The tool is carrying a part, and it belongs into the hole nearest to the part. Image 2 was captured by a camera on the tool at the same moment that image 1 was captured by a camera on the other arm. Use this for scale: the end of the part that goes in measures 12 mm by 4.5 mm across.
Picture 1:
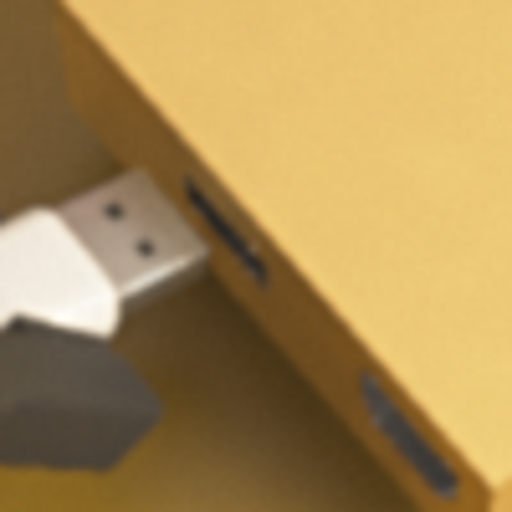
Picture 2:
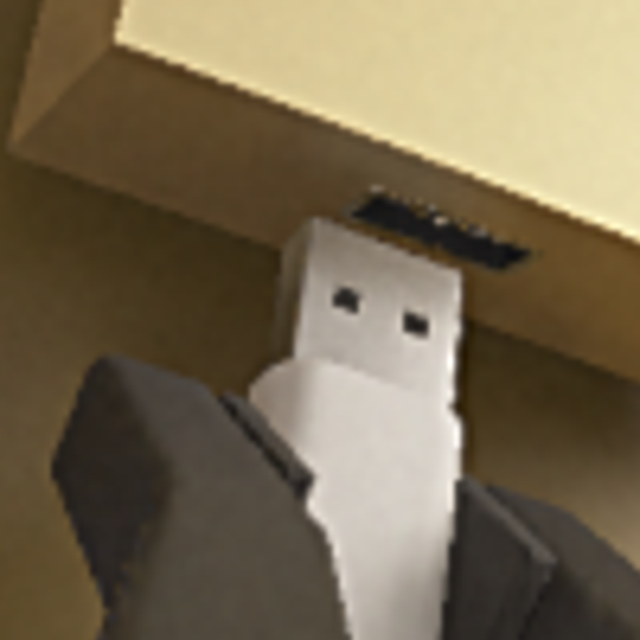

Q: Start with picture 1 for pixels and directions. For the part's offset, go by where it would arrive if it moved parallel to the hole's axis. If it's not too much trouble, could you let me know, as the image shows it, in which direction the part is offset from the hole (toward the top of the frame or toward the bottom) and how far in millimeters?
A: Toward the top of the frame, 4 mm
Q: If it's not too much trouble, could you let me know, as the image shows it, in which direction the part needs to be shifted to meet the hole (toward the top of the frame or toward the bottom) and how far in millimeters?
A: Toward the bottom of the frame, 4 mm
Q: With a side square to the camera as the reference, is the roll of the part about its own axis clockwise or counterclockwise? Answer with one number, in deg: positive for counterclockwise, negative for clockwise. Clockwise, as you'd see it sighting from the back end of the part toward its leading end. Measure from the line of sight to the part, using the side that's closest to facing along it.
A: 28
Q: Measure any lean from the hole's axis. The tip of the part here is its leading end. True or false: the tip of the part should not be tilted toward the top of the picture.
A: False
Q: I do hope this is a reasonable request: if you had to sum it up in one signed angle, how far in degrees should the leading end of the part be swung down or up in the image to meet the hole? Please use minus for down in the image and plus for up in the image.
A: +6°
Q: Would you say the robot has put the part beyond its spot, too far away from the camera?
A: Yes
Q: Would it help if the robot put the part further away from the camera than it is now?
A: No
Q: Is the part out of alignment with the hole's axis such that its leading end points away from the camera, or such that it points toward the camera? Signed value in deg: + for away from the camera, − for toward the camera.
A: 10
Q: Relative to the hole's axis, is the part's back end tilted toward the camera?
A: Yes
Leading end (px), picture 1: [172, 220]
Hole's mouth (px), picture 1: [227, 232]
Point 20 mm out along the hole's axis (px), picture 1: [65, 339]
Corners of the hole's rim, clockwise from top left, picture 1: [189, 178], [263, 263], [264, 286], [191, 202]
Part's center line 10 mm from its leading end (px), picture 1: [92, 261]
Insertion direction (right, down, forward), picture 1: [0.76, -0.55, 0.34]
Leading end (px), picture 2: [373, 257]
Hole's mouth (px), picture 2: [441, 233]
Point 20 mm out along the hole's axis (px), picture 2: [390, 501]
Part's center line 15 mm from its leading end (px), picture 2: [352, 444]
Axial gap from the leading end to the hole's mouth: 3 mm
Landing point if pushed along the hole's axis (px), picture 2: [382, 213]
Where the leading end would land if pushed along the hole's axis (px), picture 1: [200, 202]
